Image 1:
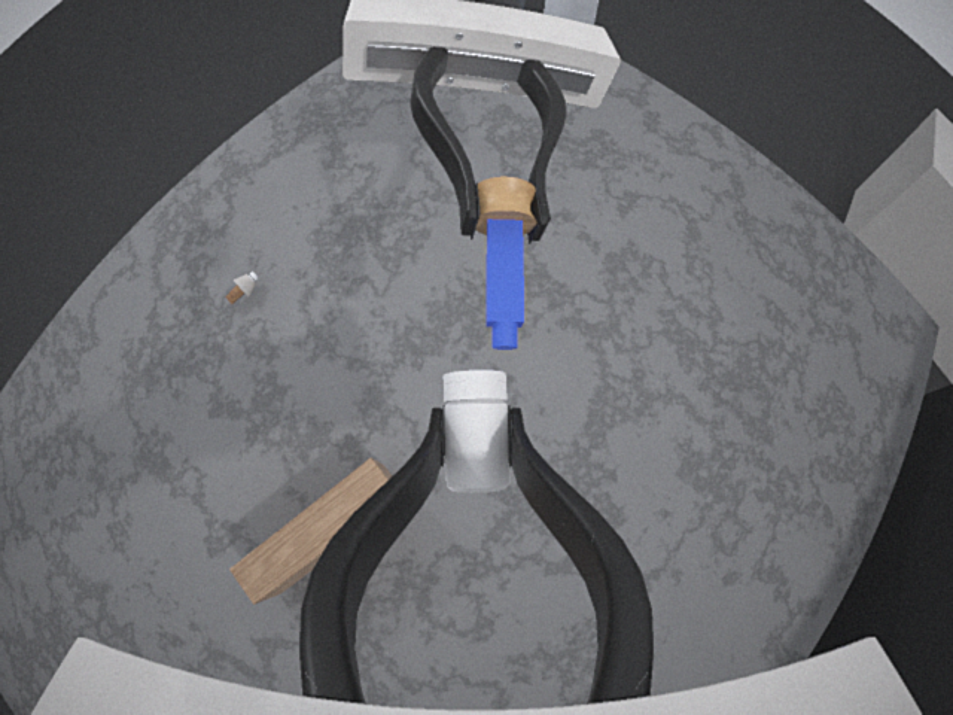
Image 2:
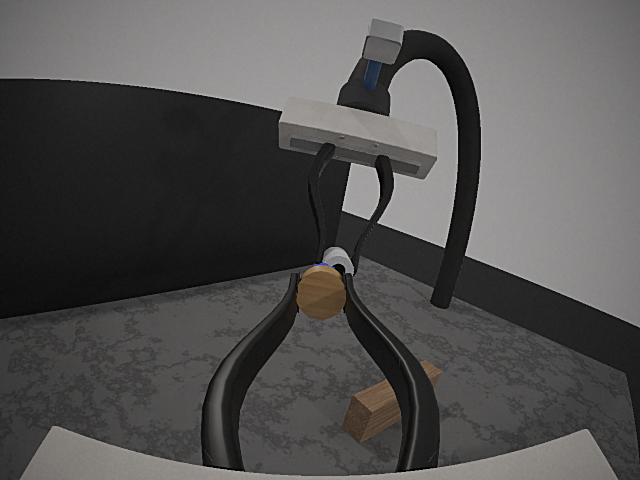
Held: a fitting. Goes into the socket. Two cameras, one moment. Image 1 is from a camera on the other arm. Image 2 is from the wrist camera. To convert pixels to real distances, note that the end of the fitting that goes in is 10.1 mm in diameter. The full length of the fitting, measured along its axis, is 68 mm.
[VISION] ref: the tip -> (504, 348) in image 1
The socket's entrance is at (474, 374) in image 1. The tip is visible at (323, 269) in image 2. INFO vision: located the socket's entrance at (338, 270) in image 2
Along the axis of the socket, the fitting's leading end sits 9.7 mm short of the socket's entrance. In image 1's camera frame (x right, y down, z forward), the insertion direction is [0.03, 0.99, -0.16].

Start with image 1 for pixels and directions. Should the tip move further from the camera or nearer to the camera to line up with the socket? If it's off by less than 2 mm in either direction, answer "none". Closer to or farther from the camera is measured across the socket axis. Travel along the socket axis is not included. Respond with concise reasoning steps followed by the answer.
Image 1: tip at (504, 348), socket at (474, 374)
Image 2: tip at (323, 269), socket at (338, 270)
Let g be the gap along the axis, d the offset away from image 1's camera, and s the offset to the right in image 1
s ≈ 12.1 mm
In image 1 it looks 9.8 mm out along the axis: 0.99 g - 0.12 d = 9.8
In image 2 it looks -4.3 mm out along the axis: 0.24 g + 0.84 d - 0.5 s = -4.3
Solving: g = 9.8 mm, d = -0.7 mm
Answer: none
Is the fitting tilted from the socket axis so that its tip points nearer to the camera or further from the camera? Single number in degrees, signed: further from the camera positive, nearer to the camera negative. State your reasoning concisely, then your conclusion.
Tip at (504, 348)
50 mm back along its center line: (504, 229)
If it were straight, that would be at (499, 229)
The difference has a component of 0.0 px nearer to the camera
At about 0.97 px/mm, that's 0.0 / 0.97 = 0.0 mm
Its tail end leans asin(0.0 / 50) = 0° that way
Answer: 0
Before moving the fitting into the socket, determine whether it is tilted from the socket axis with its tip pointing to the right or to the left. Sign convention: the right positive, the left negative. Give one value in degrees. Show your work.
Tip at (504, 348)
50 mm back along its center line: (504, 229)
If it were straight, that would be at (499, 229)
The difference has a component of 5.2 px to the right
At about 2.41 px/mm, that's 5.2 / 2.41 = 2.2 mm
Its tail end leans asin(2.2 / 50) = 3° that way, so its tip points to the left
Answer: -3
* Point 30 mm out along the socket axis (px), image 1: (472, 299)
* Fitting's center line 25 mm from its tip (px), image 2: (322, 277)
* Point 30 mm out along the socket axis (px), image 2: (341, 280)
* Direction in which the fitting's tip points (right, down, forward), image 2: [0.03, -0.12, 0.99]
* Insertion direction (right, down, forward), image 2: [-0.01, -0.13, 0.99]
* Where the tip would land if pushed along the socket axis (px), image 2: (323, 266)
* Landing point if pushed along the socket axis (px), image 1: (505, 372)
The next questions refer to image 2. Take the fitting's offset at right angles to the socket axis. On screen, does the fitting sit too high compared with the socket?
Yes
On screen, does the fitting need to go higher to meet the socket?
No
